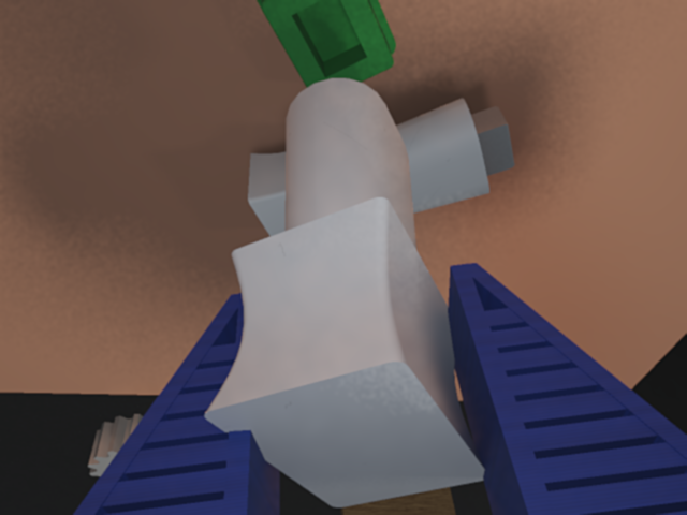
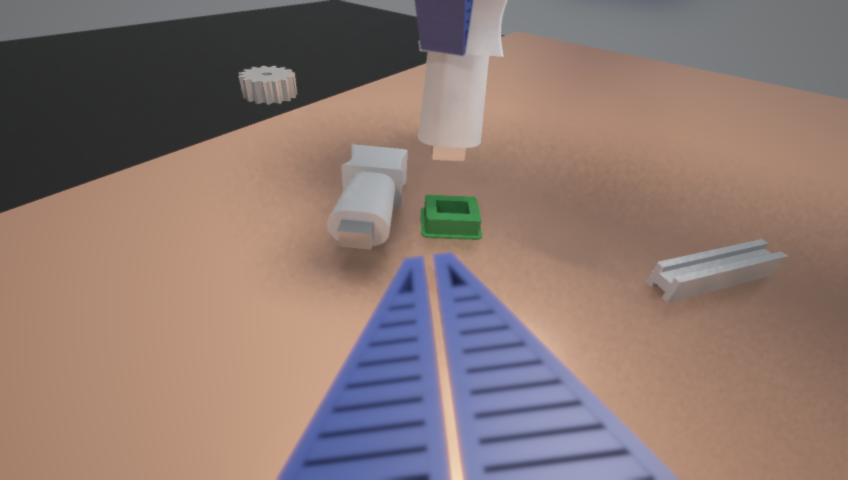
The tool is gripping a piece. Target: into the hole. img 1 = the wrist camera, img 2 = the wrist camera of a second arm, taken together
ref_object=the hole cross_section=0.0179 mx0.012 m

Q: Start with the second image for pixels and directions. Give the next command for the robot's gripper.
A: Tilt the piece's back end 4 deg to the near side, pivoting on its tip. Move the piece 6.0 mm right. Then push it straight in.
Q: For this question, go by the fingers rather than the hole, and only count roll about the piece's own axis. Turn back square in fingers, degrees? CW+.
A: +20°
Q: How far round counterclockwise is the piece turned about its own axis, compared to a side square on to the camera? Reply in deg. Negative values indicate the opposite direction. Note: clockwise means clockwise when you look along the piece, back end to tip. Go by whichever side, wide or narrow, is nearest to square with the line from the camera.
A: 7
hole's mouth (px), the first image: (330,37)
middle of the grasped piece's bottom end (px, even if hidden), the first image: (348,120)
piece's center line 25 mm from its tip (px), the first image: (351,195)
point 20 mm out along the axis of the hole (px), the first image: (336,75)
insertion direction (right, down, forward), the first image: [-0.09, -0.70, 0.71]
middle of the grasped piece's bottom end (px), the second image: (447,156)
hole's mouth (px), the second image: (452,206)
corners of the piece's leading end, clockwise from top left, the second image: (432,152), (461,153), (463,161), (433,159)
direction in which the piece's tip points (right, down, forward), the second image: [-0.07, 0.82, 0.57]
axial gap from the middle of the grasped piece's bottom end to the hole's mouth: 29.3 mm
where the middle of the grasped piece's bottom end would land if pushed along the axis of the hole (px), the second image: (441,205)
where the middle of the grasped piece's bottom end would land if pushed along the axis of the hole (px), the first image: (337,59)
